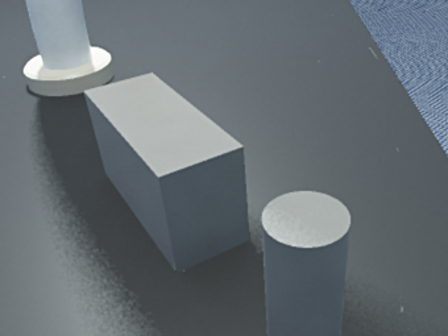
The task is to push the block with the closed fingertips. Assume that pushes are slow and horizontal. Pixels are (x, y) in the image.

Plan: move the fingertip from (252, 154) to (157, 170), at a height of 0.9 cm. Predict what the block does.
It slides, and turns counterclockwise by about 20° (seen from above).
